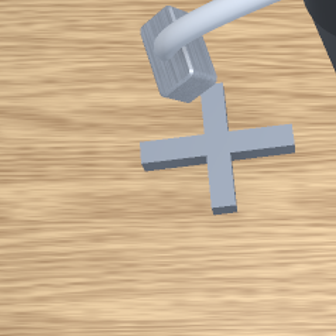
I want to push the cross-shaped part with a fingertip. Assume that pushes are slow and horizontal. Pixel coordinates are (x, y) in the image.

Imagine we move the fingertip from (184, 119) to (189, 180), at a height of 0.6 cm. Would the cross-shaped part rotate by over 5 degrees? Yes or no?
Yes

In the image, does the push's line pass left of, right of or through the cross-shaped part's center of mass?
Left of it

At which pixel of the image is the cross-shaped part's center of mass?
(218, 147)
